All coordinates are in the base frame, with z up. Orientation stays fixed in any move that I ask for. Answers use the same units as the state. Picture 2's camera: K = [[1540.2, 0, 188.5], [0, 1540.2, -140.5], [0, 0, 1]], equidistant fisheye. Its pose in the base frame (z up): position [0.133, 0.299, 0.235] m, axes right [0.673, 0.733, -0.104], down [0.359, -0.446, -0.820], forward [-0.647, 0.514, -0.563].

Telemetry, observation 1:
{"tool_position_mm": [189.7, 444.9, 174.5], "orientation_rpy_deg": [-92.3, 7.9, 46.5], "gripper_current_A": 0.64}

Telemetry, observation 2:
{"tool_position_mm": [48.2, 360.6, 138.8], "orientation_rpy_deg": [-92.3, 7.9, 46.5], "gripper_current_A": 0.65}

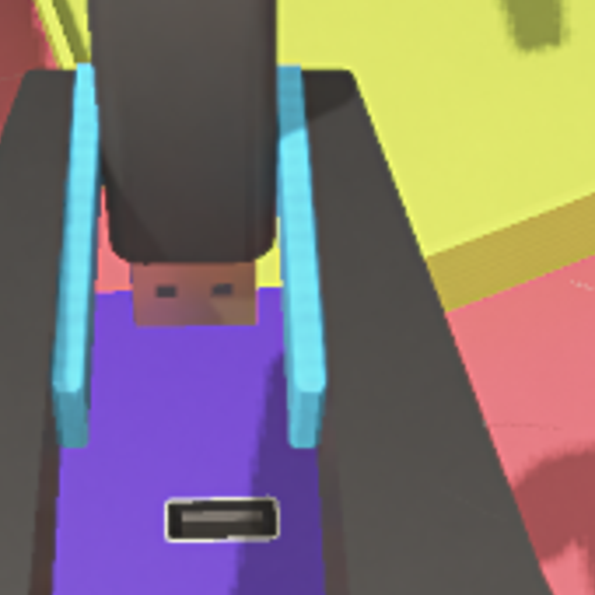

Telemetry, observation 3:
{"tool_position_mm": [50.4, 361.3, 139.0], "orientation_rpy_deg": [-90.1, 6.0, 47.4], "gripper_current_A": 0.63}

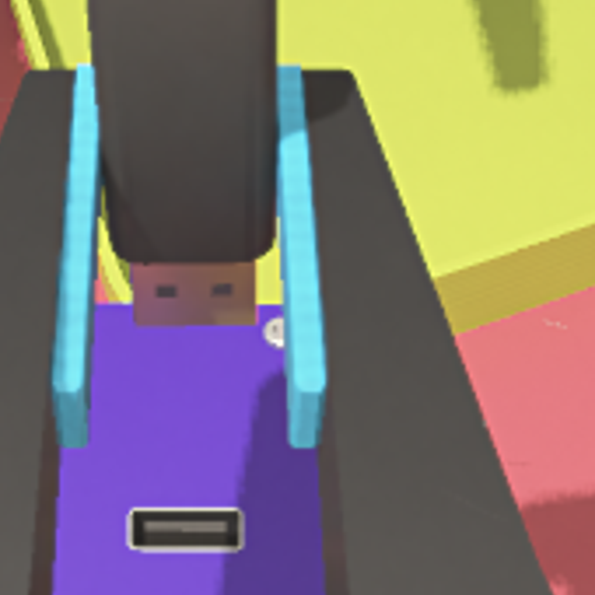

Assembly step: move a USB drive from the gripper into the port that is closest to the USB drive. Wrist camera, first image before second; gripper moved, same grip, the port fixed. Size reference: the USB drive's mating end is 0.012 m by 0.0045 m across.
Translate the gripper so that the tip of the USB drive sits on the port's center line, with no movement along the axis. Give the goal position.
[50.5, 360.4, 139.1]
